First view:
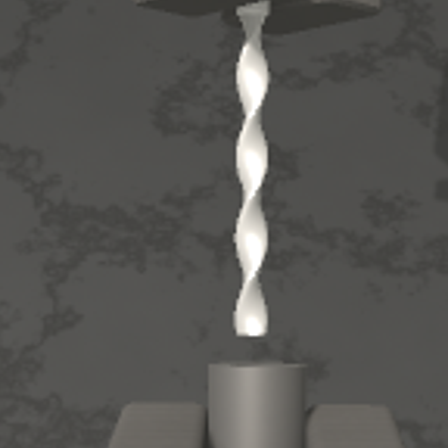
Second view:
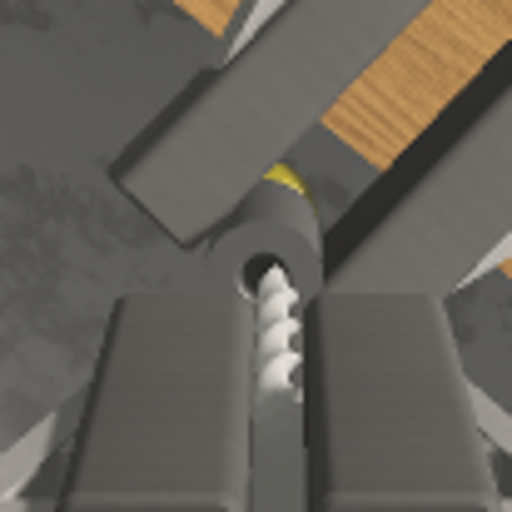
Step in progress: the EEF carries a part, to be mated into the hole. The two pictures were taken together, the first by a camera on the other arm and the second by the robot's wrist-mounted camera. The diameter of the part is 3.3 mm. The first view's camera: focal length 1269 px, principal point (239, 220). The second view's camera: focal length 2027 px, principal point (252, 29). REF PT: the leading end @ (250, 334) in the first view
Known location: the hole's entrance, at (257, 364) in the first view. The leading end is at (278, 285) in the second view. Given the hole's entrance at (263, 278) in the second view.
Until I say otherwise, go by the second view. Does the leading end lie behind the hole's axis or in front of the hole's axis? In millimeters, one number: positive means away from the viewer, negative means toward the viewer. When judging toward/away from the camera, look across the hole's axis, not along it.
-0.3

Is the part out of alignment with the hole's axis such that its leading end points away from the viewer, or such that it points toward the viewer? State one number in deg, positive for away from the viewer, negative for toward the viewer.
0

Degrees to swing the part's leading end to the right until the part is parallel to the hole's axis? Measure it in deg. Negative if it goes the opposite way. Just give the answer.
0

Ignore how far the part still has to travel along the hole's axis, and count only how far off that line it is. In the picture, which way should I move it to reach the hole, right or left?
left
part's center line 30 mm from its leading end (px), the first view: (253, 41)
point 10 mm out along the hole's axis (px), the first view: (258, 266)
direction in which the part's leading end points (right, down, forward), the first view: [-0.01, 1.00, -0.07]
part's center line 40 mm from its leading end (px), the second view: (278, 456)
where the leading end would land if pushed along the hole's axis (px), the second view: (278, 275)
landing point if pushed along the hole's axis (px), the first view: (250, 365)

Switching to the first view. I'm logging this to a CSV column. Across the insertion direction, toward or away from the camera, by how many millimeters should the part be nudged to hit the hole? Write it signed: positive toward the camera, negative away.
-1.1
